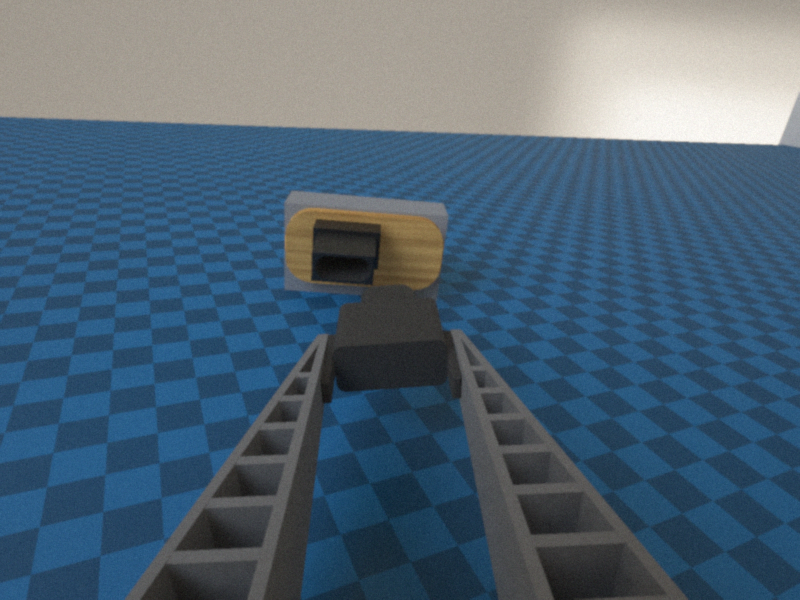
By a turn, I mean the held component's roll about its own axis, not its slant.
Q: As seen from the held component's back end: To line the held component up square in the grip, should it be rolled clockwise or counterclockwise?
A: Clockwise

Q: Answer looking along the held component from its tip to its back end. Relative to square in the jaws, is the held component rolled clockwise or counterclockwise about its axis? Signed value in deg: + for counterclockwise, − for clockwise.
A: -2

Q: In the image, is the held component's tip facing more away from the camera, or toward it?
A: Away

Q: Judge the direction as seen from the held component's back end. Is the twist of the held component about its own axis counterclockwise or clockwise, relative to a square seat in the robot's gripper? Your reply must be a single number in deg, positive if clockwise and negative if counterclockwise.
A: -2
